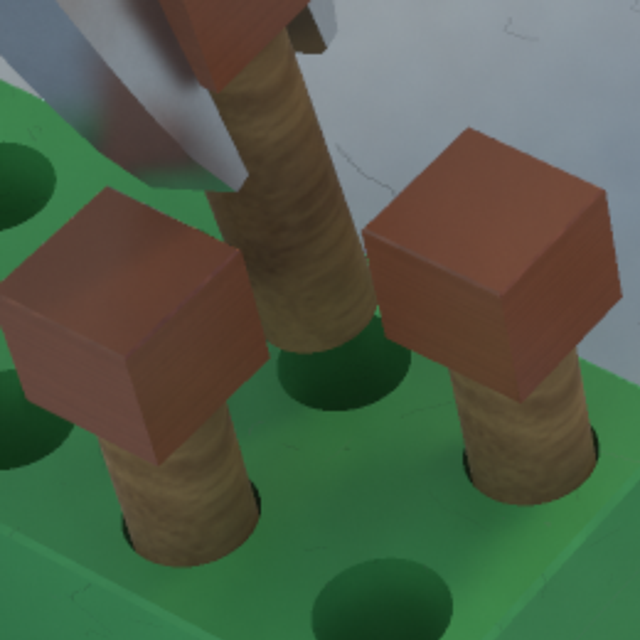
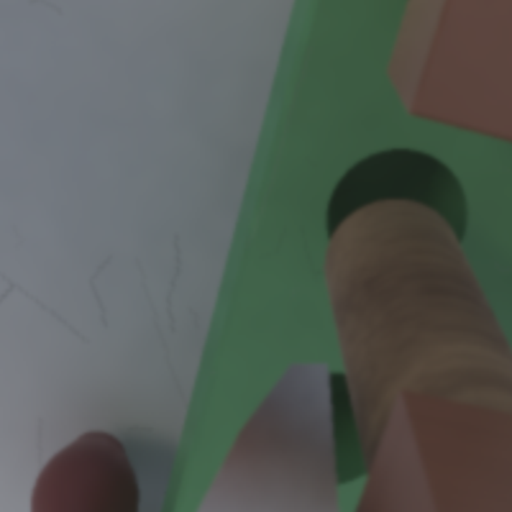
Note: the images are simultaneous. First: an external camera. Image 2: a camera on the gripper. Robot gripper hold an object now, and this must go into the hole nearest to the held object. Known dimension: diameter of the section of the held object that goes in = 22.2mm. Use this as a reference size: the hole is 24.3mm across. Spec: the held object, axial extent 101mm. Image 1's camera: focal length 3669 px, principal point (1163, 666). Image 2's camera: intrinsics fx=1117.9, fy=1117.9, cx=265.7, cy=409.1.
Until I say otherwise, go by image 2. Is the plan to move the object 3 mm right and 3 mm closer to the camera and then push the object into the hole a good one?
Not yet. Tilt the object's rear end 4° closer to the camera, pivoting on its tip. Then make that move, and guide it straight in.
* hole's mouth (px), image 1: (344, 361)
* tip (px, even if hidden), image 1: (319, 313)
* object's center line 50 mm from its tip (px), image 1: (246, 116)
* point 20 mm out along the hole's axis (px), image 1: (325, 285)
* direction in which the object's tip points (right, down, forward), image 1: [0.06, 0.59, 0.80]
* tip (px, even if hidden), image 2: (390, 259)
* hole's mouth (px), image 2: (396, 219)
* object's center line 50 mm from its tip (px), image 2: (443, 413)
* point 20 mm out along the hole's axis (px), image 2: (410, 257)
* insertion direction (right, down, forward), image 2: [0.00, -0.45, 0.89]
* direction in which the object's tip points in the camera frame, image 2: [-0.04, -0.51, 0.86]
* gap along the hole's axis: 9 mm
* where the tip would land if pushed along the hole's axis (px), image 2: (384, 241)
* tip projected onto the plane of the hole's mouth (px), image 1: (328, 349)
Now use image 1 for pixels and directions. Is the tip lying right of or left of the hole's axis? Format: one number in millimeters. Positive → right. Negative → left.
-2
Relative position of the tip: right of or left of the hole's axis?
left
